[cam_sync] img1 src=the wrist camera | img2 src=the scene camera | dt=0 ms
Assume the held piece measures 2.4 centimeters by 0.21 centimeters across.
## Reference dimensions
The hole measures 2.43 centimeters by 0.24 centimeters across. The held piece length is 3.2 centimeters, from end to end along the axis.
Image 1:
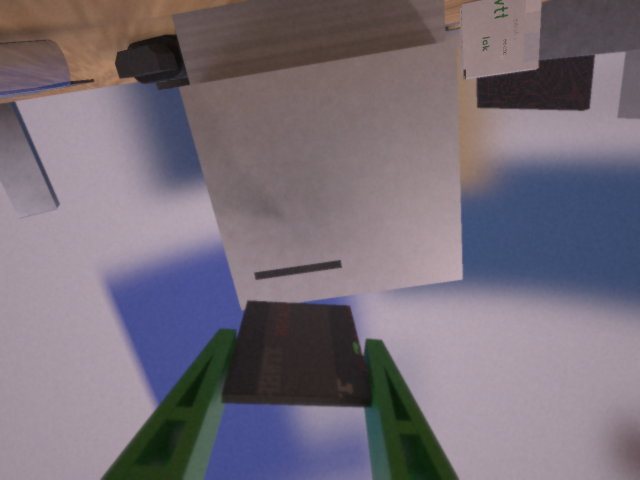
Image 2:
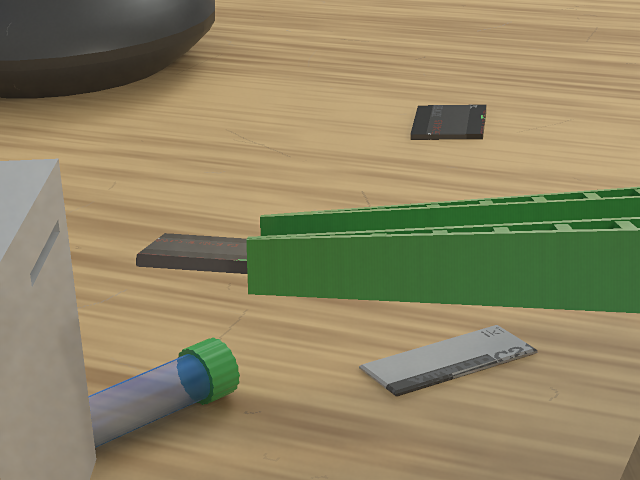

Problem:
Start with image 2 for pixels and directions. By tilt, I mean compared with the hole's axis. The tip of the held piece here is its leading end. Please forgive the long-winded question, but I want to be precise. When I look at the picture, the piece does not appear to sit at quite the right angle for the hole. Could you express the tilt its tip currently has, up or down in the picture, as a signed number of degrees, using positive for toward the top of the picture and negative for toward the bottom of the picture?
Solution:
+6.1°
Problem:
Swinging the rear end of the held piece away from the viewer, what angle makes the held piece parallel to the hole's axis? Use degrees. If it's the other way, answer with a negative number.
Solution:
1.5
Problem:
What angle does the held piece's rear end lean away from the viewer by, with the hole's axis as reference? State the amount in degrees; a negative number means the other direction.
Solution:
-1.5
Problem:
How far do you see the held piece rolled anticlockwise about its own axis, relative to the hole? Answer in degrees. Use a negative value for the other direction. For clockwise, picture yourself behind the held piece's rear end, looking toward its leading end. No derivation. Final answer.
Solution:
-14.0
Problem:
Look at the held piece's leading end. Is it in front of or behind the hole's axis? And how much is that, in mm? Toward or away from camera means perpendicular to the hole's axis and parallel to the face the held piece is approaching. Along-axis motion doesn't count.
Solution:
1.2 mm in front
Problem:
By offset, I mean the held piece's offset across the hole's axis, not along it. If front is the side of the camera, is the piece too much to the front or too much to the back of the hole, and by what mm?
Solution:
Too much to the front, 1.2 mm.
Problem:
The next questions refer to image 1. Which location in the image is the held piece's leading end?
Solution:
(298, 306)
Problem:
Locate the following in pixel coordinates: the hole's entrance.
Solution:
(297, 270)
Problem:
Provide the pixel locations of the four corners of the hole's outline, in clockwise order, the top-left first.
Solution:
(253, 272), (340, 259), (342, 267), (255, 280)
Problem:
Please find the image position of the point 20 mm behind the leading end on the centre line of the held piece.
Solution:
(298, 356)
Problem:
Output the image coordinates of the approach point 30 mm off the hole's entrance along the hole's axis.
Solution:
(290, 338)
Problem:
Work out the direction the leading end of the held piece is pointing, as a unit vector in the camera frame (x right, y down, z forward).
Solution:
[-0.06, -0.30, 0.95]
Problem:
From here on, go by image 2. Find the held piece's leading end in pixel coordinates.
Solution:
(150, 249)
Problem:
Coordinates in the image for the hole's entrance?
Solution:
(45, 251)
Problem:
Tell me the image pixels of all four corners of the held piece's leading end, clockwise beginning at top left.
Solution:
(136, 253), (163, 233), (163, 244), (135, 266)
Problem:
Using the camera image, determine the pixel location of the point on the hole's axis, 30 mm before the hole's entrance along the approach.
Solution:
(221, 244)
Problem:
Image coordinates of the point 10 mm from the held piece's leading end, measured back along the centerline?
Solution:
(209, 253)
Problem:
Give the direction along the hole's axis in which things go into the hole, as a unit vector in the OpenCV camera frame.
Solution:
[-1.00, 0.04, 0.05]
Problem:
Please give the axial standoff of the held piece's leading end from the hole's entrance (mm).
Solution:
18.0
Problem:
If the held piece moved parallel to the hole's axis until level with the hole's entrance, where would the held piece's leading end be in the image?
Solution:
(44, 253)
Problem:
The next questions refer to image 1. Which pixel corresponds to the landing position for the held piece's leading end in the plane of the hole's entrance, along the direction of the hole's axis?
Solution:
(302, 270)
